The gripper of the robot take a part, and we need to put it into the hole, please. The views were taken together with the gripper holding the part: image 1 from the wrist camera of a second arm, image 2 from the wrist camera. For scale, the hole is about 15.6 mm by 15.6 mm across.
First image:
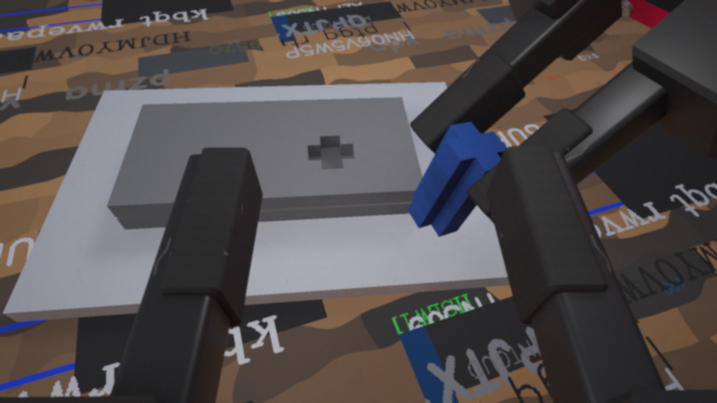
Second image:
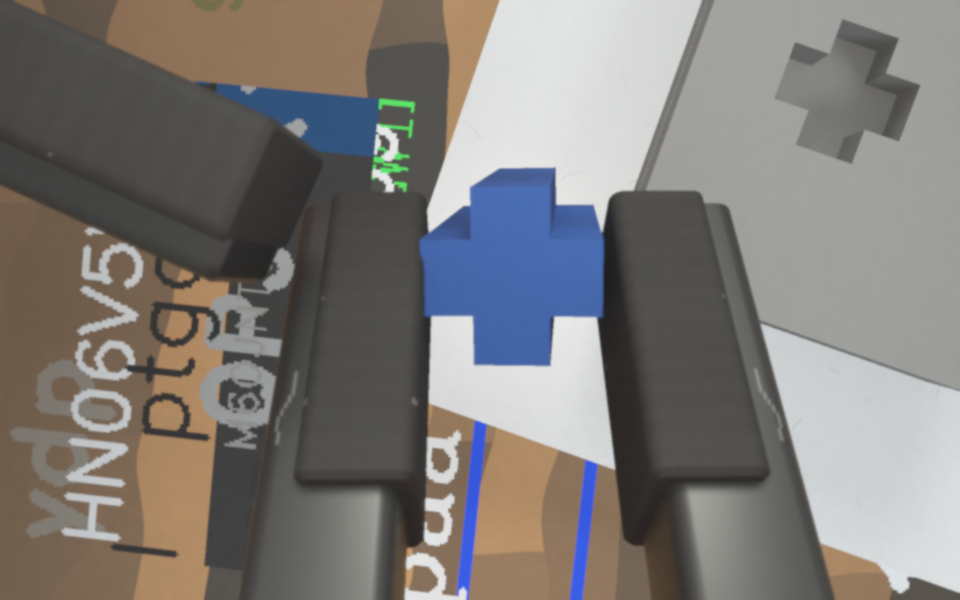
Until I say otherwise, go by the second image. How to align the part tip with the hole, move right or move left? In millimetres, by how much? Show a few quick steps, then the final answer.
Tip at [528, 233], hole at [847, 91]
Gap along the axis ≈ 3.6 mm
Pushed straight in, it lands at [527, 234]
Its miss has a component of 317.7 px left
Scale that way ≈ 8.42 px/mm
Offset = 317.7 / 8.42 = 37.7 mm
Answer: 37.7 mm right
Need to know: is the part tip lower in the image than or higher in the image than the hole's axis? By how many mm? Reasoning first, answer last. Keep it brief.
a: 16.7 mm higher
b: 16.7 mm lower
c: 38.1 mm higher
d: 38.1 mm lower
Tip at [528, 233], hole at [847, 91]
Gap along the axis ≈ 3.6 mm
Pushed straight in, it lands at [527, 234]
Its miss has a component of 140.6 px toward the bottom of the picture
Scale that way ≈ 8.4 px/mm
Offset = 140.6 / 8.4 = 16.7 mm
Answer: b
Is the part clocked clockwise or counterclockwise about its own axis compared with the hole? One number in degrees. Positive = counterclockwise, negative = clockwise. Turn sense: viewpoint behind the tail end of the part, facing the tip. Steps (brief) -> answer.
Across its tip, its midline runs from [464, 233] to [593, 232]
Matched to the hole, that would run from [467, 211] to [589, 254]
So it's rolled about 20° counterclockwise
Answer: +20
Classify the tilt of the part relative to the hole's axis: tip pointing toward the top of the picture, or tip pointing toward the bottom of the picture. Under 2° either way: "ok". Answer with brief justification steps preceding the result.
Tip at [528, 233]
20 mm back along its center line: [517, 262]
If it were straight, that would be at [532, 225]
The difference has a component of 37.0 px toward the bottom of the picture
At about 10.88 px/mm, that's 37.0 / 10.88 = 3.4 mm
Its tail end leans asin(3.4 / 20) = 10° that way, so its tip points toward the top of the picture
Answer: Up
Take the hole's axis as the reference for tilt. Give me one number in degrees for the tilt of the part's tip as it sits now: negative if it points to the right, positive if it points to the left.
-4°
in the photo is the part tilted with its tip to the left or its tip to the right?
right
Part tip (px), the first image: [434, 213]
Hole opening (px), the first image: [331, 151]
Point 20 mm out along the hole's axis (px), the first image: [330, 104]
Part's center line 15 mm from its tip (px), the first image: [455, 180]
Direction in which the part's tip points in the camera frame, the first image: [-0.22, 0.60, 0.77]
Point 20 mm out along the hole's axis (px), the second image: [936, 46]
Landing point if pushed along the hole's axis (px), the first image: [432, 220]
